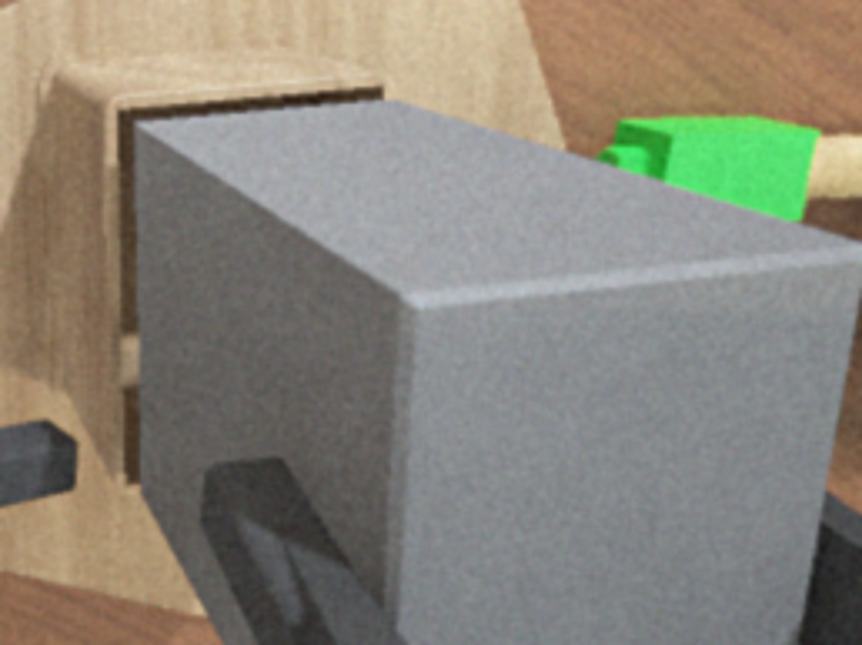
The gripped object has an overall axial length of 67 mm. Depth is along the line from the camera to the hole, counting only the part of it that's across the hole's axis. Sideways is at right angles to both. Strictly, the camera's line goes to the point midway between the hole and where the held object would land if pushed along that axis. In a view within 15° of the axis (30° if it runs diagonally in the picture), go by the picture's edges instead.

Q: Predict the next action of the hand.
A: It's lined up and straight, so push it straight in.
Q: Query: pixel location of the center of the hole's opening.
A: (249, 293)
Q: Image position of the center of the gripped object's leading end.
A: (260, 303)
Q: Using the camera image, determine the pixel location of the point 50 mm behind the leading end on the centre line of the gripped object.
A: (473, 489)
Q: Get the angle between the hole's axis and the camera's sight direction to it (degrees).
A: 32.1°
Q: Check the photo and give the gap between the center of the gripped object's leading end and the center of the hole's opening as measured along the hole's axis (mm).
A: 4.0 mm
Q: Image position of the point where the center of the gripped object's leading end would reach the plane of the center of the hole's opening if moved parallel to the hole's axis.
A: (249, 293)
